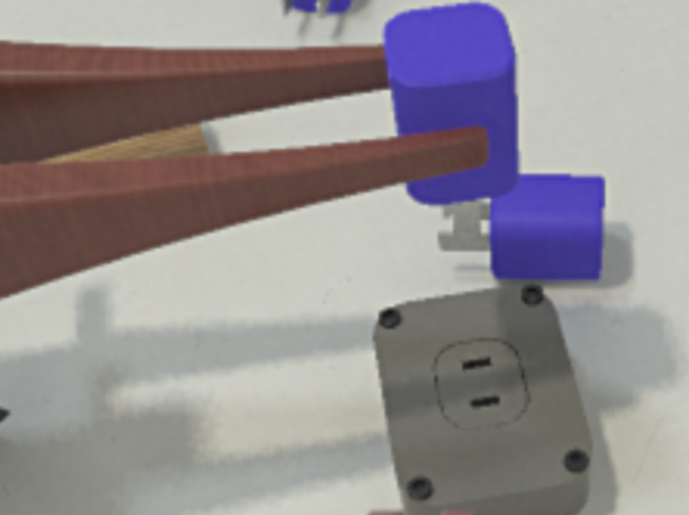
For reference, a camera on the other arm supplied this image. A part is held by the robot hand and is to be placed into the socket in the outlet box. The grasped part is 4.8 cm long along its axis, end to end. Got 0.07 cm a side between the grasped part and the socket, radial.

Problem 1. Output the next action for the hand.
Swing the part's top 2.0° closer to the camera, pivoting on its leading end. Shift the part 1 mm right and 19 mm closer to the camera. Then slide it straight in.
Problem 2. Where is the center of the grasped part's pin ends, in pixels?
(463, 218)
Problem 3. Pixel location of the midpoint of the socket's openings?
(480, 382)
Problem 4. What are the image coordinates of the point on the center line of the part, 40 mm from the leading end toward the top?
(451, 75)
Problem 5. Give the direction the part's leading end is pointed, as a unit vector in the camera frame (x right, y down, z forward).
[0.03, 0.54, 0.84]
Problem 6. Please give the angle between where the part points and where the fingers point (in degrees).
90.0°
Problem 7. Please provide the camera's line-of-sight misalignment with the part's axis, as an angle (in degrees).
46.9°
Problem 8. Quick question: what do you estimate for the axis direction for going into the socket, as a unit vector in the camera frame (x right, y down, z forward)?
[0.02, 0.51, 0.86]
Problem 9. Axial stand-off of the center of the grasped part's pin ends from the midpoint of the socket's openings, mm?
41 mm
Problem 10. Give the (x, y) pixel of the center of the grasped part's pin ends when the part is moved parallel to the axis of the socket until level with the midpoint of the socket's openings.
(472, 327)
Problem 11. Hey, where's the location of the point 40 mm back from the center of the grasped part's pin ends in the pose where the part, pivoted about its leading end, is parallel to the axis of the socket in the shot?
(452, 79)
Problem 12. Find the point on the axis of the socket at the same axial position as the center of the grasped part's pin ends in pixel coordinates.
(472, 276)
